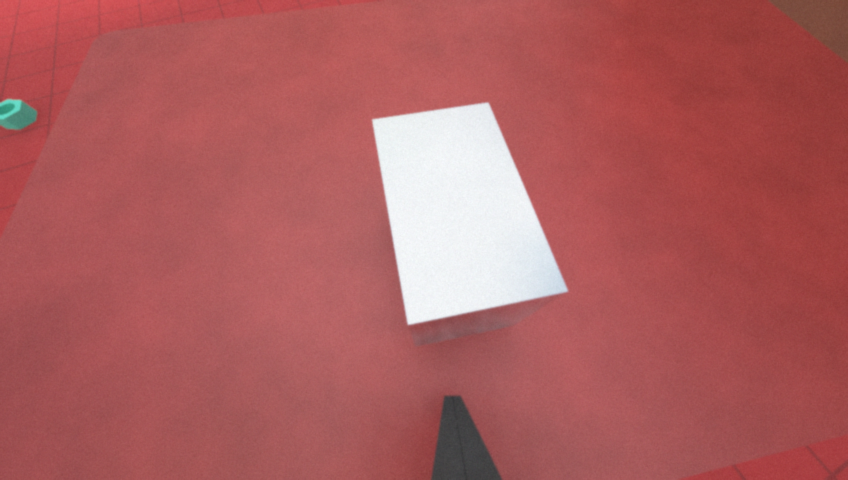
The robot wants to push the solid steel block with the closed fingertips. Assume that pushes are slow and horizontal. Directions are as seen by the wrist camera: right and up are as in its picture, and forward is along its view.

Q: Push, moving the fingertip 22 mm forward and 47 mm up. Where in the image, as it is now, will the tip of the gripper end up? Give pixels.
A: (448, 289)

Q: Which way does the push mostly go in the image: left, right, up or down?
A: up

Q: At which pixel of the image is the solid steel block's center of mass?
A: (449, 232)

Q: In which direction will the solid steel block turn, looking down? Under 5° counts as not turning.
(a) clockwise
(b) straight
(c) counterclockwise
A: b

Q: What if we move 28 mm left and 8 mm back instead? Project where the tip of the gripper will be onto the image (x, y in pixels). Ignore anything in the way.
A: (388, 413)
